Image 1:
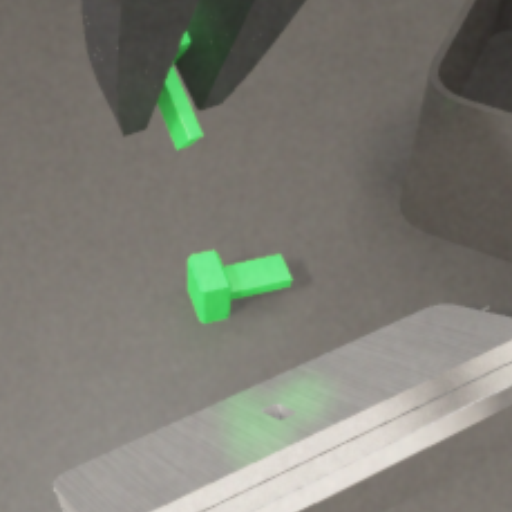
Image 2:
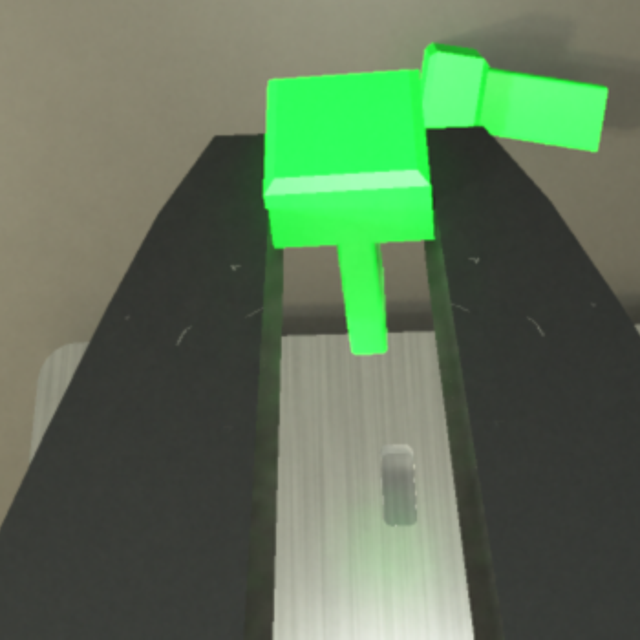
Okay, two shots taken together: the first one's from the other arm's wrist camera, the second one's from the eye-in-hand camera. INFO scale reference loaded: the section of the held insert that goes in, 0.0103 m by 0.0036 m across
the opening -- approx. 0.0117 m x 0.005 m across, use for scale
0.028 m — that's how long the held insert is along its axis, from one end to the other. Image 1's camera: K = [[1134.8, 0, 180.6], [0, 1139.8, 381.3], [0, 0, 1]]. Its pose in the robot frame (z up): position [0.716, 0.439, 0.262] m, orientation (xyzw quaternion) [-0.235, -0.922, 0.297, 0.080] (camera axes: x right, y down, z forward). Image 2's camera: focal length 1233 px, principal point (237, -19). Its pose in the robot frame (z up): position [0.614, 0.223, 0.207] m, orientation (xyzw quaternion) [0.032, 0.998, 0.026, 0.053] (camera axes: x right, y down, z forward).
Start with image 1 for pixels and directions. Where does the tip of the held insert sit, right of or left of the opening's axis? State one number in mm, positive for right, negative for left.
-1.9

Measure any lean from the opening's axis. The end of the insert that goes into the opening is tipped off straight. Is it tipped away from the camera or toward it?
toward

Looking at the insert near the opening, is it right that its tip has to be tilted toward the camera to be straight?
No

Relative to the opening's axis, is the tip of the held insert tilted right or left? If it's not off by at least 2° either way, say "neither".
Right

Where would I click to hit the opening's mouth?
(278, 411)

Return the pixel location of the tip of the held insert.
(189, 142)

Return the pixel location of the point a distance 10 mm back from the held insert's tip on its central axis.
(172, 102)

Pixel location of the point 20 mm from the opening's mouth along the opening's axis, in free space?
(256, 339)

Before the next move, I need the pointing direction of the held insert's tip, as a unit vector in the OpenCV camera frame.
[0.41, 0.91, 0.08]

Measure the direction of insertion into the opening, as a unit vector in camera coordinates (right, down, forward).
[0.29, 0.90, 0.32]

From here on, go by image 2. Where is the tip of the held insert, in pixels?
(368, 310)

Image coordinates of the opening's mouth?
(398, 484)

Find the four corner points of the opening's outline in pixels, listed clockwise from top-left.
(379, 445), (412, 444), (417, 525), (383, 526)

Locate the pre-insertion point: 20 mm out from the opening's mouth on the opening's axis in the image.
(395, 448)

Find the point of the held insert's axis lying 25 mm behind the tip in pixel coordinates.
(347, 147)

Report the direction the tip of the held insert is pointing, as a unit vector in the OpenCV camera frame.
[0.14, 0.77, 0.63]

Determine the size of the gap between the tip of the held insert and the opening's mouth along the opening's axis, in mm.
71.1 mm

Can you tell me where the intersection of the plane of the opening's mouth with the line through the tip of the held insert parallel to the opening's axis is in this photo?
(385, 481)

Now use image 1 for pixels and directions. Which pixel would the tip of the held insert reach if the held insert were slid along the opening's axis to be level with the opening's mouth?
(271, 414)

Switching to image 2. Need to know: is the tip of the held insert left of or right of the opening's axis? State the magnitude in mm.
Left, 1.8 mm

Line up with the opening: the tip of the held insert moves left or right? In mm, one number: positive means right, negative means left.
1.8

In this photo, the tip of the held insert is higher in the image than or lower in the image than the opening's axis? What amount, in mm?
Higher, 0.5 mm
